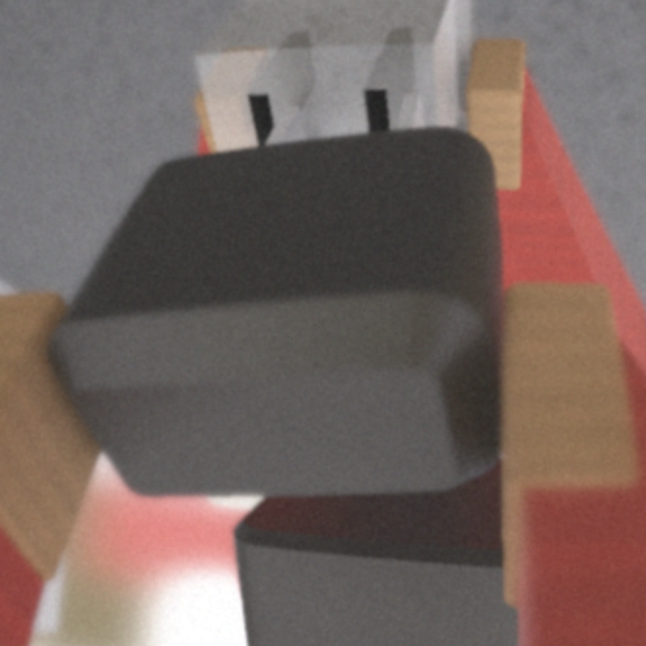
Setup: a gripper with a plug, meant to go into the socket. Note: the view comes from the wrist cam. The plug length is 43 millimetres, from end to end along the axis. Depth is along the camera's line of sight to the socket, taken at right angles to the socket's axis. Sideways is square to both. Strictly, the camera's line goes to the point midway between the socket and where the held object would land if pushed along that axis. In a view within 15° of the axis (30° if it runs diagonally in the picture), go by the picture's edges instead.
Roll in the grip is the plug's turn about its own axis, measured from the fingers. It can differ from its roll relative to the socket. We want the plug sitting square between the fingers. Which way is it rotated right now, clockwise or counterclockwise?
Right now it's rotated counterclockwise, by 5°.
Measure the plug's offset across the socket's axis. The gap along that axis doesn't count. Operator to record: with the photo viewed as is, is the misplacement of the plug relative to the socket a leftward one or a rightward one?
Rightward
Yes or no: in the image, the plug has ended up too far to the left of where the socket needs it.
No
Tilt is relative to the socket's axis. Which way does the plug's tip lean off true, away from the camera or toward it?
Away
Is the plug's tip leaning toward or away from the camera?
It's leaning away from the camera.
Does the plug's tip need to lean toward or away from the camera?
It needs to lean toward the camera.
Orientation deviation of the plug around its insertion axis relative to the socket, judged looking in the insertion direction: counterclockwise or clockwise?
counterclockwise
